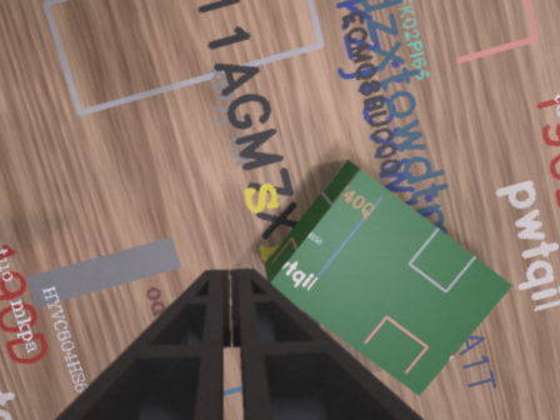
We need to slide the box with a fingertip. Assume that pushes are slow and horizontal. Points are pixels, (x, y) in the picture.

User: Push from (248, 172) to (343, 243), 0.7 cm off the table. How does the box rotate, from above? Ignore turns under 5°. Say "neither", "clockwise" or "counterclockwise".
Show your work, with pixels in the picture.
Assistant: In the picture, it goes mostly right.
The center of mass is at (382, 274). Projected to the push's height, it's at (379, 270).
The push's line passes through the center of mass.
Pushing right, through the center of mass, slides it with almost no turn.
Answer: neither
